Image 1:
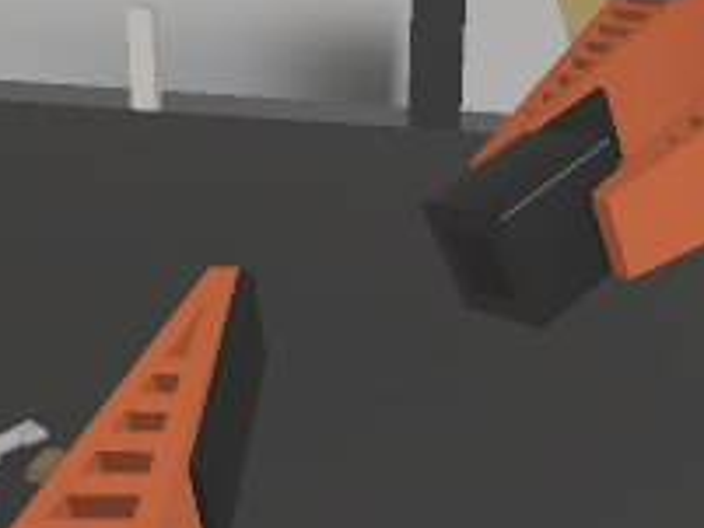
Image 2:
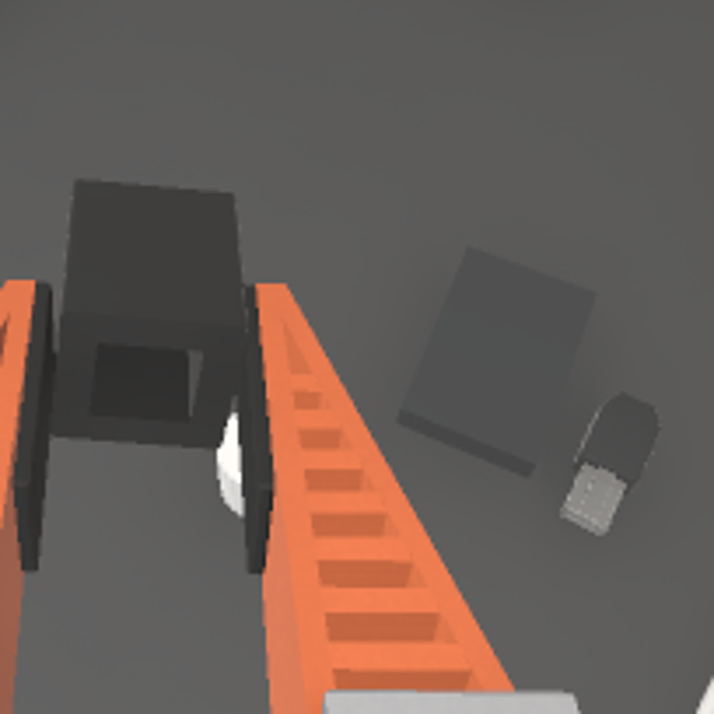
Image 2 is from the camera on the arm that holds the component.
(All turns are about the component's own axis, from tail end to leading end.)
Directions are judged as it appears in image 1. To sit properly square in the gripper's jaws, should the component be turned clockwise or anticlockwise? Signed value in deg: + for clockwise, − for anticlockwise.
6
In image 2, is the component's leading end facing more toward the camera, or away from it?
Away
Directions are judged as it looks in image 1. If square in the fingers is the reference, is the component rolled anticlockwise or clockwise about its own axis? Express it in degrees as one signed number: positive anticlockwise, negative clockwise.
6
